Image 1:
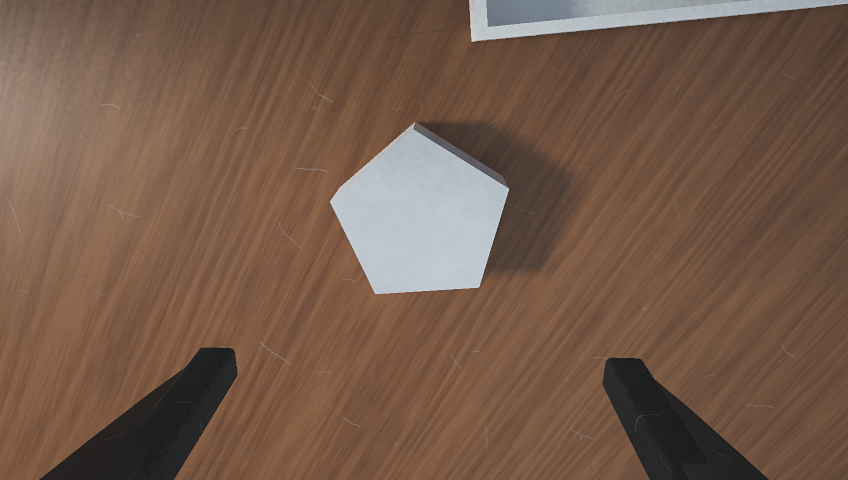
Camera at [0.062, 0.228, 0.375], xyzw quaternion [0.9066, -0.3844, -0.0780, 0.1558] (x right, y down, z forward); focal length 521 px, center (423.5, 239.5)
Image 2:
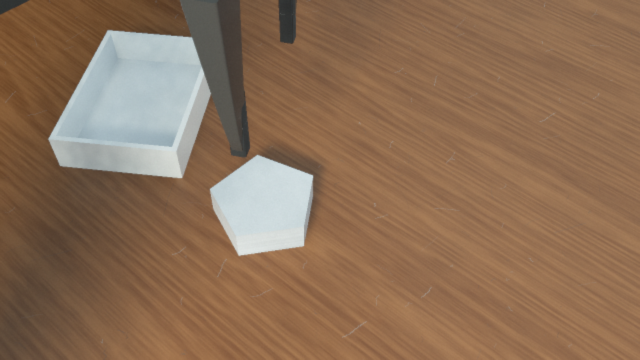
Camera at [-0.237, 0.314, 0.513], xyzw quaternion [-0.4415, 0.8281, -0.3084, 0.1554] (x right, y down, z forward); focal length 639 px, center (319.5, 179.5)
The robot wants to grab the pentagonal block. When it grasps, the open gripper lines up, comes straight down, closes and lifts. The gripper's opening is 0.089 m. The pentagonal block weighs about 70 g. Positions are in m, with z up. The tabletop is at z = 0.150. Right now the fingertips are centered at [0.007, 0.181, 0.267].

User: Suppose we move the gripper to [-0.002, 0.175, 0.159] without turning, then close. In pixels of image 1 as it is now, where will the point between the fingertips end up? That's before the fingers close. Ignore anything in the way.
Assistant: [422, 249]

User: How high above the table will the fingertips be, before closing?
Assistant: 0.009 m

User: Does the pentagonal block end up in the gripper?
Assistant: Yes
